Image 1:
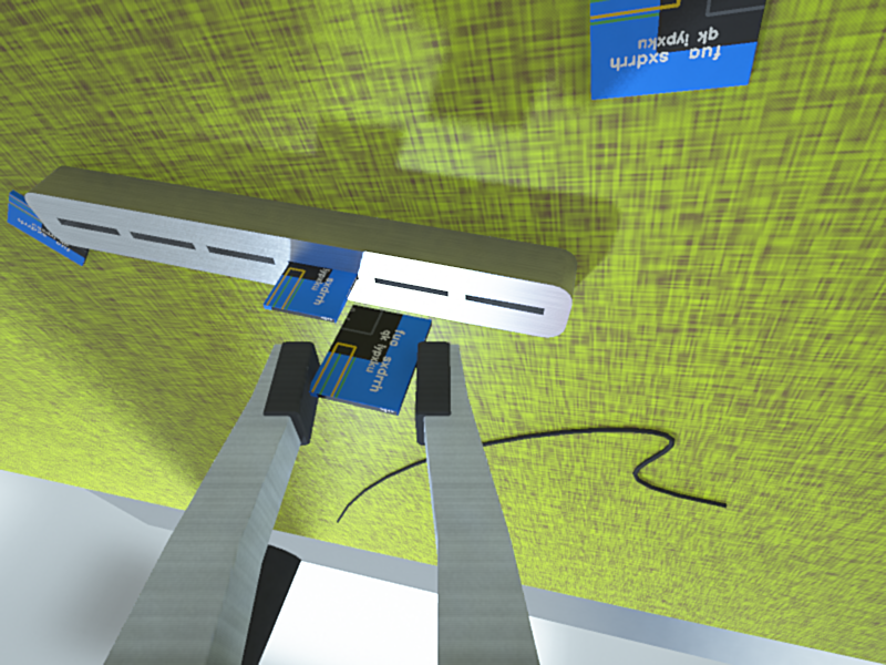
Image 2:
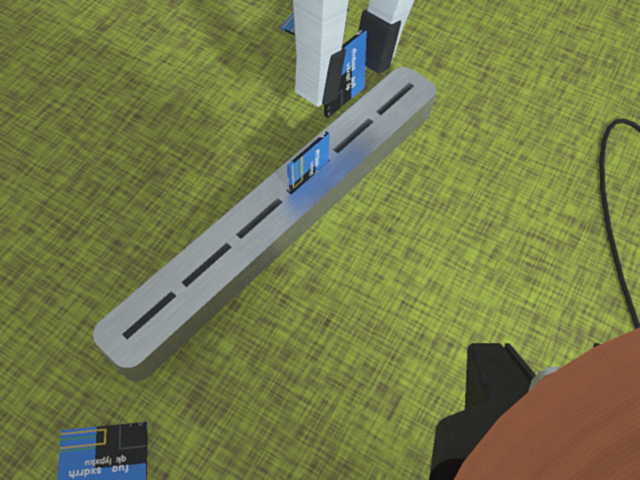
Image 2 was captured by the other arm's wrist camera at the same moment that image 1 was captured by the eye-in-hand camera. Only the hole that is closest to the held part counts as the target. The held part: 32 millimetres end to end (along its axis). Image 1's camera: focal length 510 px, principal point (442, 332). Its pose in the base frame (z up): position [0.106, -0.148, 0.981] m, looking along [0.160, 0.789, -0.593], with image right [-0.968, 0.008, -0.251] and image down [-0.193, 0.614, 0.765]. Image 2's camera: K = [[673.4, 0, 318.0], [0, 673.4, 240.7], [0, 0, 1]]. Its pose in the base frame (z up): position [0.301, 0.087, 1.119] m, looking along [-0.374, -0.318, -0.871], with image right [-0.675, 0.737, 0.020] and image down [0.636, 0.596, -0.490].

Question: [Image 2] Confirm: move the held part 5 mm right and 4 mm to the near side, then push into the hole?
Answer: Not yet. Tilt the held part's tail end 3 deg right and 2 deg to the near side, pivoting on its leading end. Then make that move, and slide it straight in.
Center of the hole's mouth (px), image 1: (410, 287)
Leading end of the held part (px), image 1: (392, 313)
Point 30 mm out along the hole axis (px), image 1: (380, 361)
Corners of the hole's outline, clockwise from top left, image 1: (373, 276), (448, 290), (448, 297), (374, 283)
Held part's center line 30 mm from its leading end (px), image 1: (355, 397)
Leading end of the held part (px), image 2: (344, 101)
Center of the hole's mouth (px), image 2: (353, 135)
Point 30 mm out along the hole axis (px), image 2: (358, 90)
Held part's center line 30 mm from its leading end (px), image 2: (344, 49)
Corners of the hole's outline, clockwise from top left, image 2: (332, 149), (368, 118), (373, 121), (337, 153)
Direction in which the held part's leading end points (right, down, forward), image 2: [0.03, 0.53, 0.85]
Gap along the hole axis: 17 mm
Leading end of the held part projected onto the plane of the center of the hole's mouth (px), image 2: (342, 127)
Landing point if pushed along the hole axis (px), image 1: (409, 272)
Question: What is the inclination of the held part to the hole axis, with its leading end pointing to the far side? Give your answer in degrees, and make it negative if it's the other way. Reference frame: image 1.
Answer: 4
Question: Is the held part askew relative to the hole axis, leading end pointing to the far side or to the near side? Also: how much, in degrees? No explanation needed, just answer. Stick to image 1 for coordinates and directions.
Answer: Far side, 4 deg
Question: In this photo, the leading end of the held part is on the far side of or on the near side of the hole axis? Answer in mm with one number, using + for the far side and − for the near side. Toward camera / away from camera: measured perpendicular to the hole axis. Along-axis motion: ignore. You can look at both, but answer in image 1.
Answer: -6
